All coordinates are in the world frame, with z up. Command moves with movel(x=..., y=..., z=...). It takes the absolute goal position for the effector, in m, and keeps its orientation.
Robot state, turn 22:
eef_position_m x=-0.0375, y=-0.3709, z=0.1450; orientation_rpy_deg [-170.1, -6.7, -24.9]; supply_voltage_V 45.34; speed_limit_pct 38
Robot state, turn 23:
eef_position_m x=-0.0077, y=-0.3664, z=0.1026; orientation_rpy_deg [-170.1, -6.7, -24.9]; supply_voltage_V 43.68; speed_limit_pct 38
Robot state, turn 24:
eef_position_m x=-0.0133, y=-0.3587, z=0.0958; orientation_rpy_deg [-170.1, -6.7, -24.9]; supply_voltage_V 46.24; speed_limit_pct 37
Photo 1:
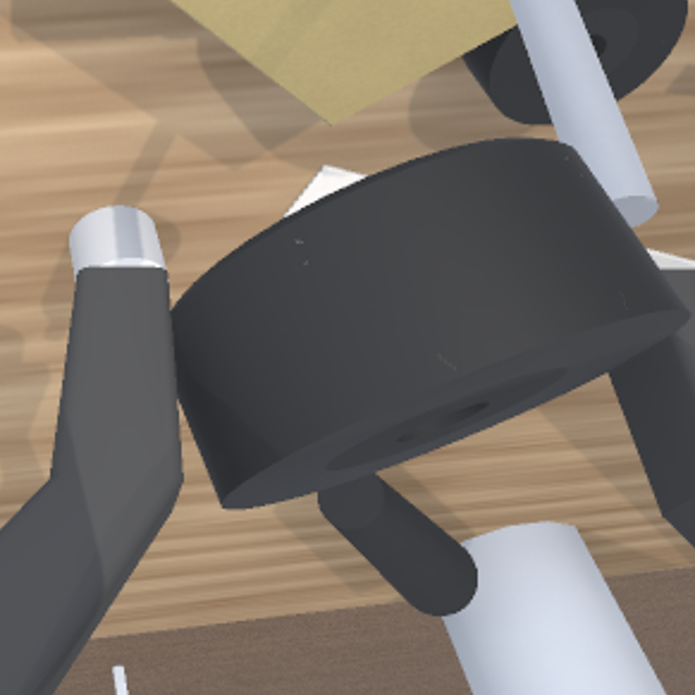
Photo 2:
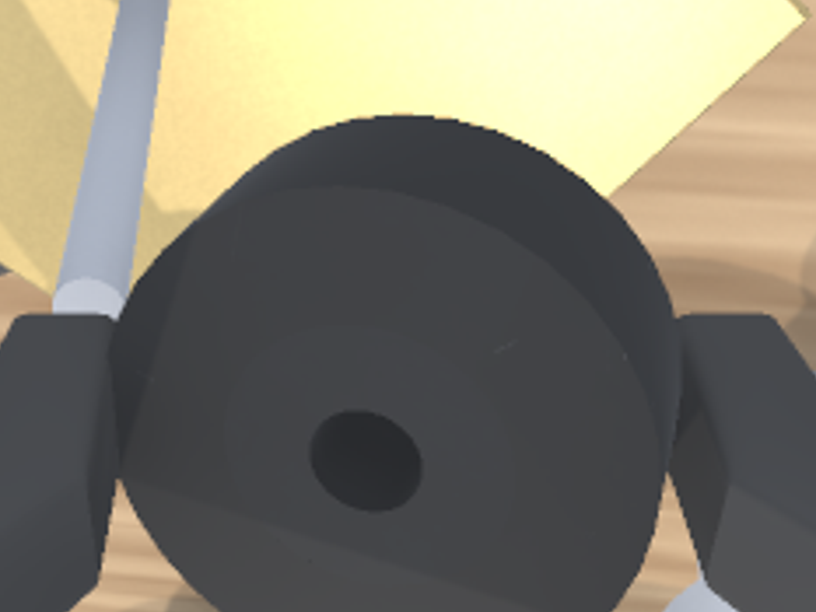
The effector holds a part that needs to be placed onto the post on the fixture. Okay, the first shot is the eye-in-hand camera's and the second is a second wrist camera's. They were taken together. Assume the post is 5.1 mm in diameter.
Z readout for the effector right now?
0.0958 m

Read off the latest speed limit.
37%

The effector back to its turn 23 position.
movel(x=-0.0077, y=-0.3664, z=0.1026)
